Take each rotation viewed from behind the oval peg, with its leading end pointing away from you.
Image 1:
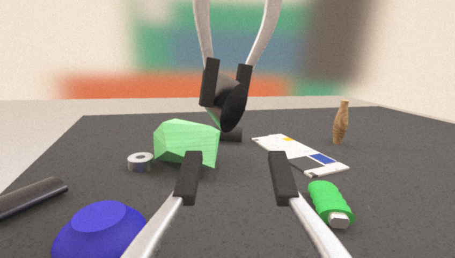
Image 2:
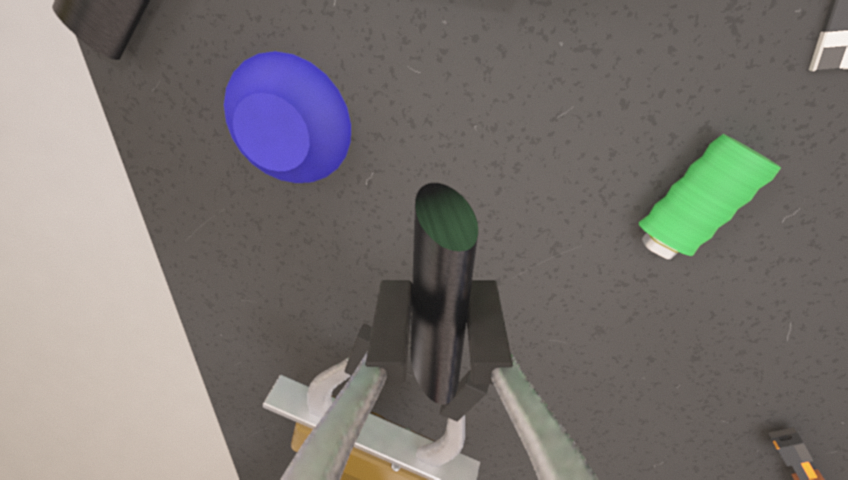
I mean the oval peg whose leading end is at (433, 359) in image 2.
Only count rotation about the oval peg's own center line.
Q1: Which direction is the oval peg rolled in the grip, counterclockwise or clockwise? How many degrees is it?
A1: Counterclockwise, 11°
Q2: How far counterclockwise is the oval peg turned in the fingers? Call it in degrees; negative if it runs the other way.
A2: 11
